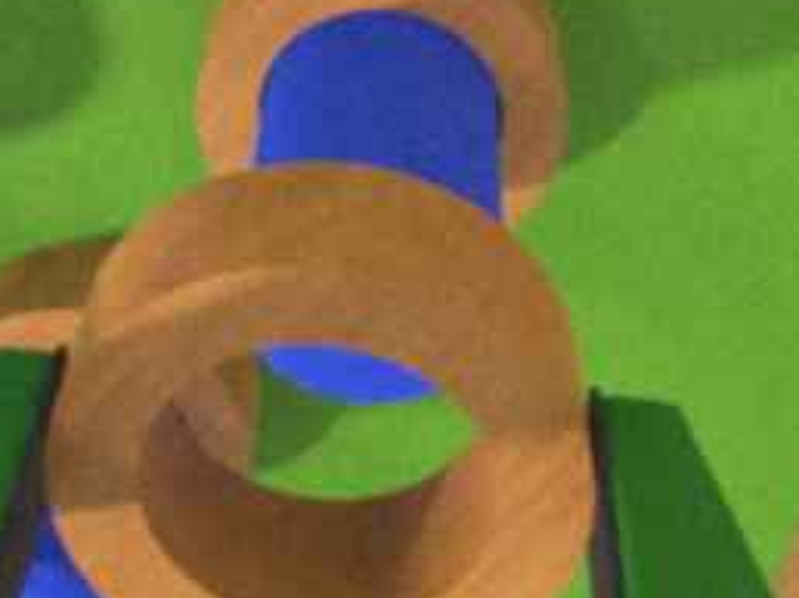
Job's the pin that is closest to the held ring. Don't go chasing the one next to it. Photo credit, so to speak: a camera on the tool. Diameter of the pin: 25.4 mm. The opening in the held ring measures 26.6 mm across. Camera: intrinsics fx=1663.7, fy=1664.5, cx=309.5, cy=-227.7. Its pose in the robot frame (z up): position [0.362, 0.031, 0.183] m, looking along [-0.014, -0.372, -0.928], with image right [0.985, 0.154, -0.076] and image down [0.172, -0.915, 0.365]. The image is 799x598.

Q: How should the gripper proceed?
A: Move the held ring 2.9 mm to the right and 7.2 mm away from the viewer. Then slide it straight on.
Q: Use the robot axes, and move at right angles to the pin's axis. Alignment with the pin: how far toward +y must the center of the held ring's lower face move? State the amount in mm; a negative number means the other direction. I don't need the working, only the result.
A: -6.9
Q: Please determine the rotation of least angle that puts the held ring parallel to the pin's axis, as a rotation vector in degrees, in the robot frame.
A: [0, 0, 0]
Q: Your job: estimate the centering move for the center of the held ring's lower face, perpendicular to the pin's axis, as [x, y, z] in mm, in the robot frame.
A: [3.6, -6.9, 0.0]
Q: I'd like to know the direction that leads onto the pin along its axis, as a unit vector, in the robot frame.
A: [0.00, 0.00, -1.00]
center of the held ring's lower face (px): (327, 370)
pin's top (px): (367, 307)
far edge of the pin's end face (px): (359, 400)
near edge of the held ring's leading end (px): (343, 160)
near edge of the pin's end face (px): (375, 210)
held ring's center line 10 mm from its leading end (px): (319, 465)
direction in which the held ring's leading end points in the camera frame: [0.07, -0.37, 0.93]
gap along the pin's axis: 16.8 mm
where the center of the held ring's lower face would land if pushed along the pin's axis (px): (339, 239)
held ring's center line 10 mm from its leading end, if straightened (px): (318, 464)
